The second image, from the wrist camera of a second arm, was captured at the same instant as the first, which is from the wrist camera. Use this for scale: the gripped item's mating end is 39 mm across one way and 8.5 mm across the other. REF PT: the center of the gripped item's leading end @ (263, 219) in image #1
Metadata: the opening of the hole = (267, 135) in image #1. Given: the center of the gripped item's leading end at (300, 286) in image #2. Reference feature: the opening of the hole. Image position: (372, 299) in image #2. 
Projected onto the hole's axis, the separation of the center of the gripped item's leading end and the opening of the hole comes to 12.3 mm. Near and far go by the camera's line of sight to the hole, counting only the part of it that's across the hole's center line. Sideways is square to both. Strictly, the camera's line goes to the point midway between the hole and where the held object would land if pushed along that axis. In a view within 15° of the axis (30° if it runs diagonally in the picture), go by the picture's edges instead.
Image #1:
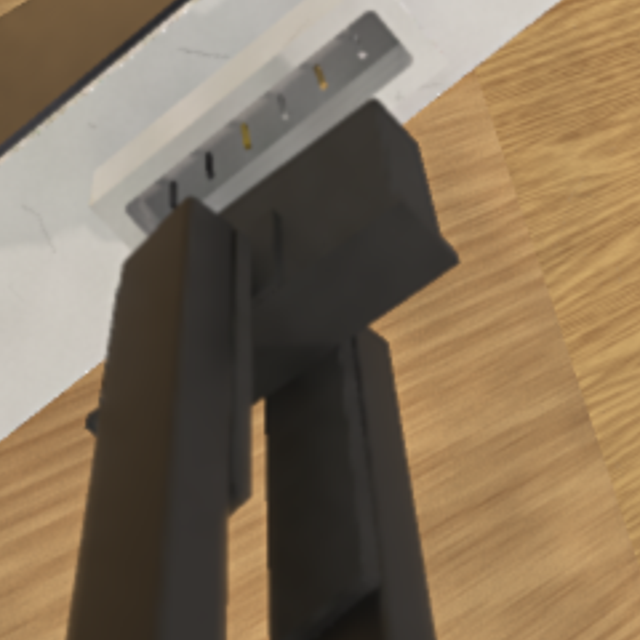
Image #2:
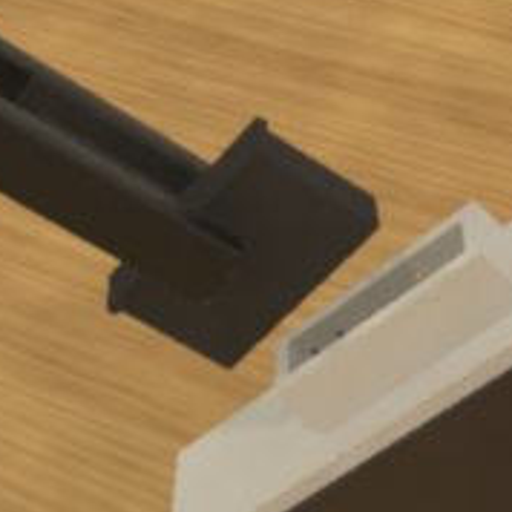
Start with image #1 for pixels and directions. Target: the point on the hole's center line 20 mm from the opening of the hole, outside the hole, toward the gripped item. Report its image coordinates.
(279, 194)

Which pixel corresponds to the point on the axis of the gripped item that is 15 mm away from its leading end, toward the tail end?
(265, 292)

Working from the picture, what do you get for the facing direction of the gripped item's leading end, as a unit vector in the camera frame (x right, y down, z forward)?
[0.01, -0.41, 0.91]

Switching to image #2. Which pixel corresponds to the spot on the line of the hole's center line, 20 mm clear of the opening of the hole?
(289, 229)

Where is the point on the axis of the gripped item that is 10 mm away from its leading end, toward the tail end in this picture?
(253, 259)

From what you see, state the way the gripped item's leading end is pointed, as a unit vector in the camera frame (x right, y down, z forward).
[0.82, 0.45, 0.36]

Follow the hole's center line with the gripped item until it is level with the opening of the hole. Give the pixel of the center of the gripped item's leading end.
(351, 328)

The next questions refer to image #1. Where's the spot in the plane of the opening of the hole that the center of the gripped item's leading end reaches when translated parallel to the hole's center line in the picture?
(257, 182)

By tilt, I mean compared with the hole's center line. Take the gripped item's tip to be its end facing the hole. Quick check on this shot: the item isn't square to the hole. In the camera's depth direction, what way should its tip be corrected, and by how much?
Away from the camera, 8°

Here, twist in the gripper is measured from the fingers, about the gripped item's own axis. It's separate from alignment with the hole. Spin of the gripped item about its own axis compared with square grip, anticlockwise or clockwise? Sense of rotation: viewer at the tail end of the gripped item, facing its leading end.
clockwise

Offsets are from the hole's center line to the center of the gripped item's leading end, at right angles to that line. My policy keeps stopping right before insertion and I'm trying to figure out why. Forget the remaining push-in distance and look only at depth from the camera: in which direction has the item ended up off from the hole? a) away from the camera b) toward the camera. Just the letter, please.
a

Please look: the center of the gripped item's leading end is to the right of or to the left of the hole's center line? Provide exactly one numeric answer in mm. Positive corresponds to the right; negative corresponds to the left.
-2.2

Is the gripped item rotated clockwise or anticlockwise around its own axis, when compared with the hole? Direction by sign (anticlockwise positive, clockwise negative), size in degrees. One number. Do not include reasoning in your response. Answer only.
1

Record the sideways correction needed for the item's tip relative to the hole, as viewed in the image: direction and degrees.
Left, 4°

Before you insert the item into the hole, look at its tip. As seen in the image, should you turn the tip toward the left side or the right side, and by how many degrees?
The left side, 4 degrees
